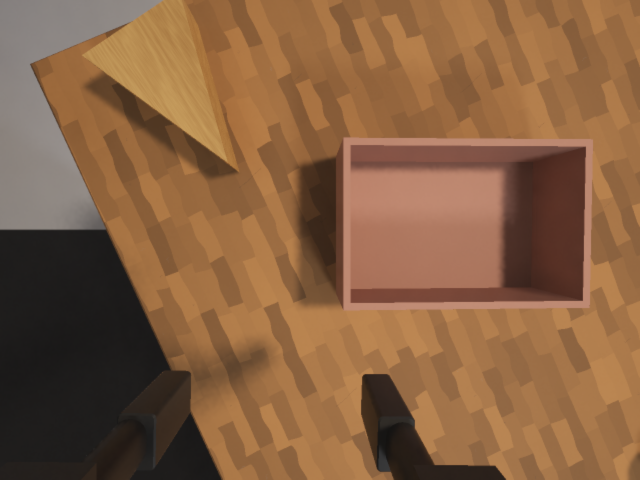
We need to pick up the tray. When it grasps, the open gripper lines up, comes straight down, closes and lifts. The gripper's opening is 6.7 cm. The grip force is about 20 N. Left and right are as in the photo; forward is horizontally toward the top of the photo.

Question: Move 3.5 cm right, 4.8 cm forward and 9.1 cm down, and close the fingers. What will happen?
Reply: It's held firmly, and lifts cleanly.
